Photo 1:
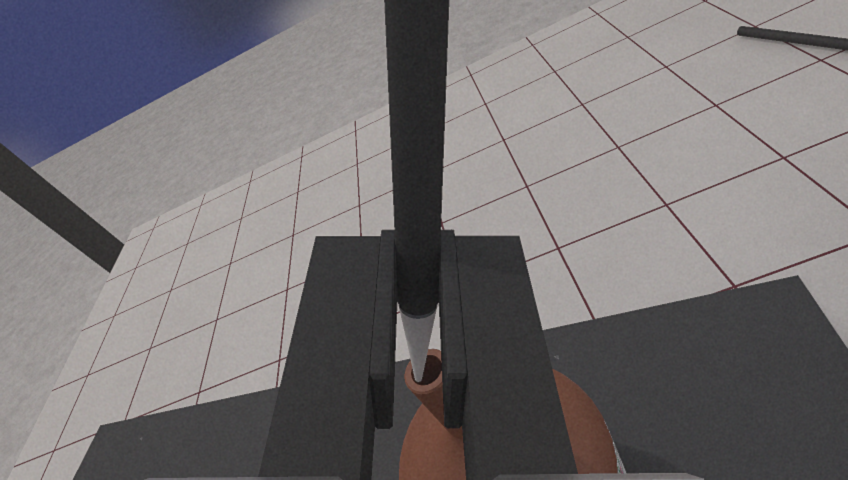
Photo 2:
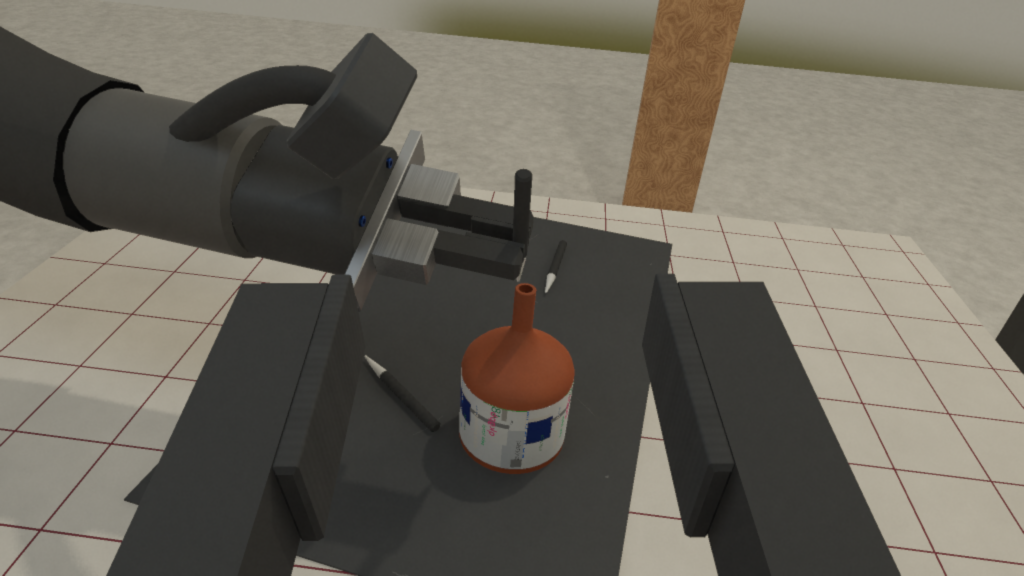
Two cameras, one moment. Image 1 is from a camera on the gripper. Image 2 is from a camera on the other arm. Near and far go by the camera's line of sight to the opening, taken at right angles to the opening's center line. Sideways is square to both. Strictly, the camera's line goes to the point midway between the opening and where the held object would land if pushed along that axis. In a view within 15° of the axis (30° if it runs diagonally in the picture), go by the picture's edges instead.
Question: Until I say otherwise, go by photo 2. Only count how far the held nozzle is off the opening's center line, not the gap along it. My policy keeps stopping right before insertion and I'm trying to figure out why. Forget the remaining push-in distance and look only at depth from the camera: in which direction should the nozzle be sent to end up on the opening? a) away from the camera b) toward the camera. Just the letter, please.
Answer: b
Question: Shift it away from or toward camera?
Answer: Toward
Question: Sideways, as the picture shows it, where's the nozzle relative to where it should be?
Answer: Too far left
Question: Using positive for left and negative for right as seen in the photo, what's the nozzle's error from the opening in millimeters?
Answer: +4.1 mm
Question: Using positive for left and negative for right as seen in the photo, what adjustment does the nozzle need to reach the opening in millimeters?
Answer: -4.1 mm
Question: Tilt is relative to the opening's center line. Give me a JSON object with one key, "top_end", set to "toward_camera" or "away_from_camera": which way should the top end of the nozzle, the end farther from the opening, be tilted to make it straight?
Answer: {"top_end": "away_from_camera"}
